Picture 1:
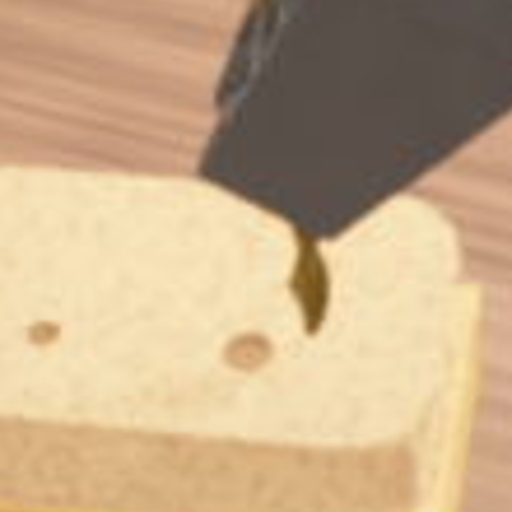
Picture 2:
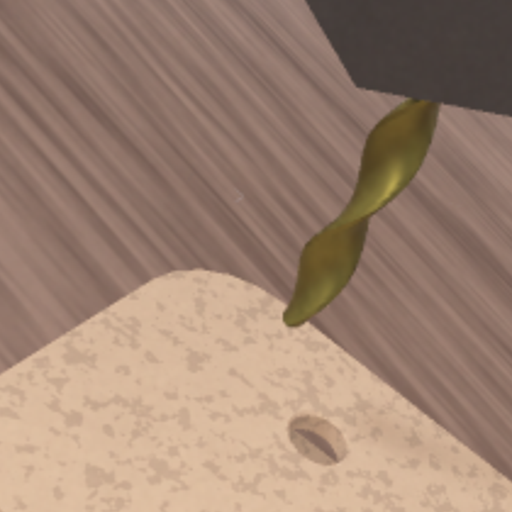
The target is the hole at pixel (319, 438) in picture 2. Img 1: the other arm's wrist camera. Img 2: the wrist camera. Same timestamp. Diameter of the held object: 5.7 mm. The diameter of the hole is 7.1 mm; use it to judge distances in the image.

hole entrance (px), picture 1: (247, 351)
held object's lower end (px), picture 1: (312, 321)
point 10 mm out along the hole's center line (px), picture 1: (241, 299)
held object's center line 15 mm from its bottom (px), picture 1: (305, 245)
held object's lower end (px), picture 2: (296, 314)
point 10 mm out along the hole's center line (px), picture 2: (358, 380)
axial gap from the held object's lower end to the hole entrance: 9.7 mm
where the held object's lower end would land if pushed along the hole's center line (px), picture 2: (262, 373)
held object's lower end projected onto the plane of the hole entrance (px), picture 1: (315, 371)
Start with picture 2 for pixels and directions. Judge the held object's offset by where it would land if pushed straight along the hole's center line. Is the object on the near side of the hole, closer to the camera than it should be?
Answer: No
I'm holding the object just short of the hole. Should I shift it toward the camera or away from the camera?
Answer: I should shift it toward the camera.
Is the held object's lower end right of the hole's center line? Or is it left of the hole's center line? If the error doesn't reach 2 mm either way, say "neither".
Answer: left
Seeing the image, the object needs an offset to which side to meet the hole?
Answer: The right
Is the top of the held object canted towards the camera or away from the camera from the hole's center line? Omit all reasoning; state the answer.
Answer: away
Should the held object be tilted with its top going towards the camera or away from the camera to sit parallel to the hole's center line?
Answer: towards
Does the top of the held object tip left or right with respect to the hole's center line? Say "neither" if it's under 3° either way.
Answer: neither
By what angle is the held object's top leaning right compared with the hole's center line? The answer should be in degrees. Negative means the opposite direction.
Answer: 1
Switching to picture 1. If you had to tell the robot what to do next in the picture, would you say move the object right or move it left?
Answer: I'd say move it left.
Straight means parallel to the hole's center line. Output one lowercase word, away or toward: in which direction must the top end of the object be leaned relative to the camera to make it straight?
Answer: away
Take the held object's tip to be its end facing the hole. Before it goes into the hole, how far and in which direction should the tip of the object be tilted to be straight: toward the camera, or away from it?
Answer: 5° toward the camera
